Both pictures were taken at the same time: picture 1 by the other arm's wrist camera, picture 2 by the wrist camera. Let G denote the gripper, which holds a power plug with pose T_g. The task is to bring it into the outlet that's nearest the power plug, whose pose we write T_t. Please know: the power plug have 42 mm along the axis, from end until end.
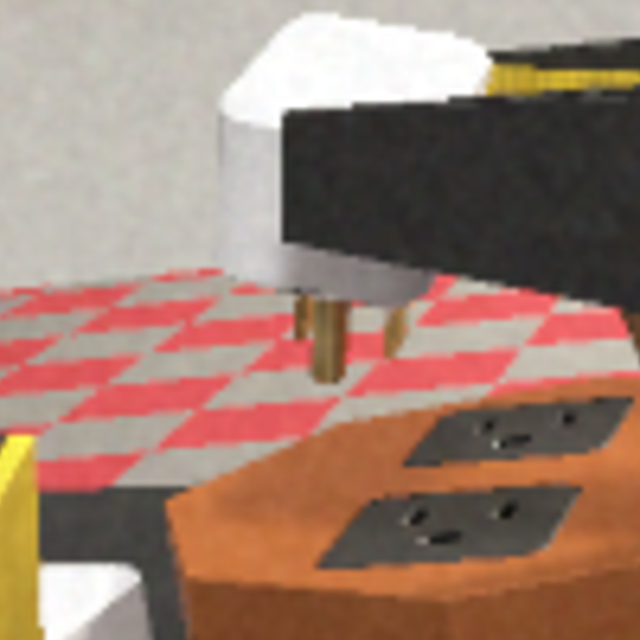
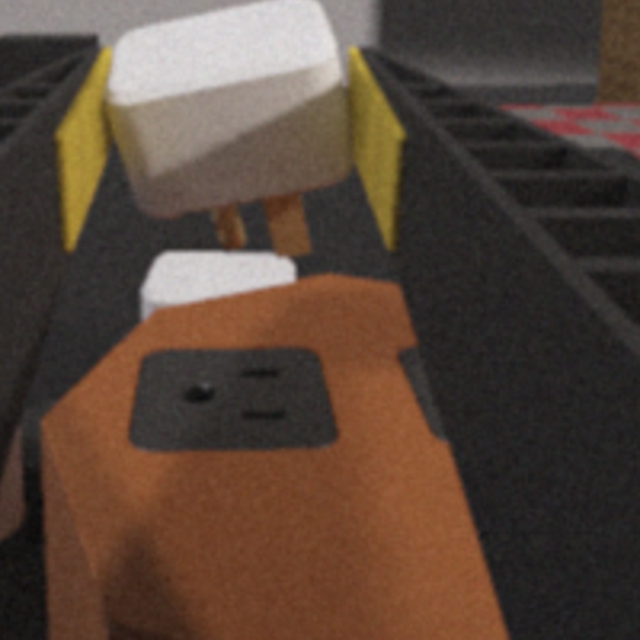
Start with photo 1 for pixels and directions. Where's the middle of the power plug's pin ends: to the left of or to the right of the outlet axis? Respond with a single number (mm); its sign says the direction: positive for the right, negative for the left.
-11.8

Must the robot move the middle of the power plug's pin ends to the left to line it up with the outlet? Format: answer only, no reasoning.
no

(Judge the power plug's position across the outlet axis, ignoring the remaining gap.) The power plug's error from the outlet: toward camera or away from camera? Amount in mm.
Away from camera, 10.1 mm.

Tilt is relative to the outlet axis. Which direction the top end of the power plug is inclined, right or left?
It is inclined to the right.

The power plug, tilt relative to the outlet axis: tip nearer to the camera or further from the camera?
further

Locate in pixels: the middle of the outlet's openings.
(451, 524)

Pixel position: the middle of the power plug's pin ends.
(339, 358)

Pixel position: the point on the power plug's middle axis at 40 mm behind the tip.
(358, 84)

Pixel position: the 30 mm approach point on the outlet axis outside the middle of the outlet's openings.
(420, 307)

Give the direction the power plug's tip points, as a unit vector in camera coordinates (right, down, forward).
[-0.08, 0.87, 0.49]

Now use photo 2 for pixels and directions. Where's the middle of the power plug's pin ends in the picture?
(264, 238)

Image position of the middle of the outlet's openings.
(231, 392)

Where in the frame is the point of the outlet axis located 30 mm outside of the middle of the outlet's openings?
(231, 228)

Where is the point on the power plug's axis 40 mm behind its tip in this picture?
(217, 49)

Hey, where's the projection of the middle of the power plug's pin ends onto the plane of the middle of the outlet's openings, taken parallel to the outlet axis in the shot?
(263, 351)

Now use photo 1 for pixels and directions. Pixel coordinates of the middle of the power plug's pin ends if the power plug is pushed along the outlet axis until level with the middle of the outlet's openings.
(363, 518)
